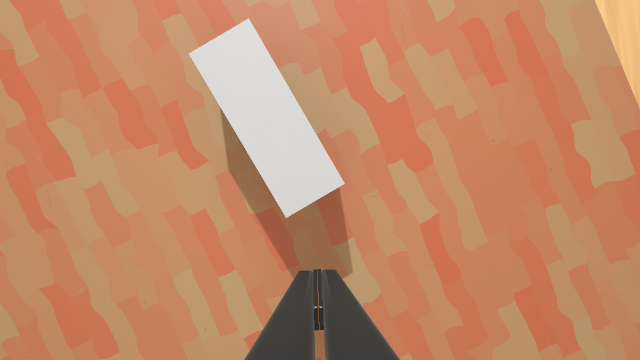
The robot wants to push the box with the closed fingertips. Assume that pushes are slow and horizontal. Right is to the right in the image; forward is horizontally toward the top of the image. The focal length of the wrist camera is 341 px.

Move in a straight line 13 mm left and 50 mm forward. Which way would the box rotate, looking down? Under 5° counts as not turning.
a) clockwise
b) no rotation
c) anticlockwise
b

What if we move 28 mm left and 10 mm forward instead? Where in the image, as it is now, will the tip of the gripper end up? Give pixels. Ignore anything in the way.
(253, 257)

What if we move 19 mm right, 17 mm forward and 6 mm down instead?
(358, 238)
